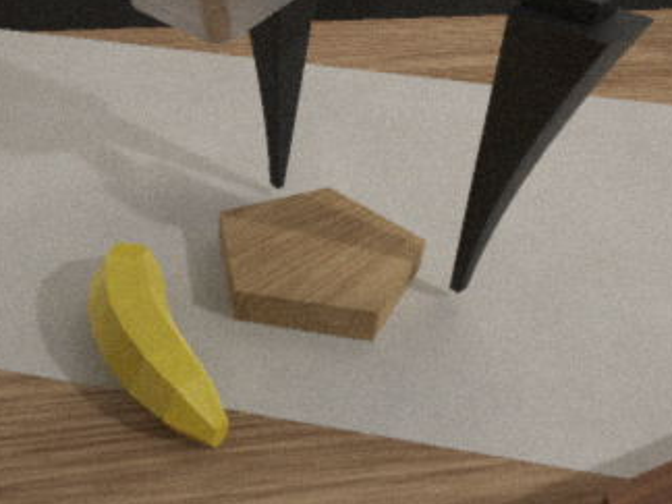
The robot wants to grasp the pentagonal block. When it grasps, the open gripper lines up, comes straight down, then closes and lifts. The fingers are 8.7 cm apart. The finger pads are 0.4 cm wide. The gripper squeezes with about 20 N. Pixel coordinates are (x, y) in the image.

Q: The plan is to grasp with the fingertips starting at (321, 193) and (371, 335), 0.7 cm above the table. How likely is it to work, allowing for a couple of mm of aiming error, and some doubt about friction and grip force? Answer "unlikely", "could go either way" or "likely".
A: likely
